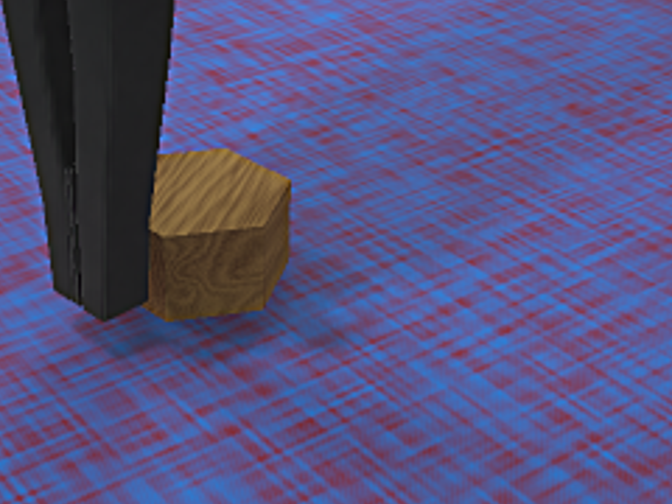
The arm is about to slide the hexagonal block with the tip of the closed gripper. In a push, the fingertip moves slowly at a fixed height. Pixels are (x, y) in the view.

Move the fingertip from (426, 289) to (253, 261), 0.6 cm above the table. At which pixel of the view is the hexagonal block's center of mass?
(197, 231)

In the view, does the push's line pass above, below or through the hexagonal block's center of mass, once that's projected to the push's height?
Through it

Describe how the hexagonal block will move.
It slides along with almost no turn.
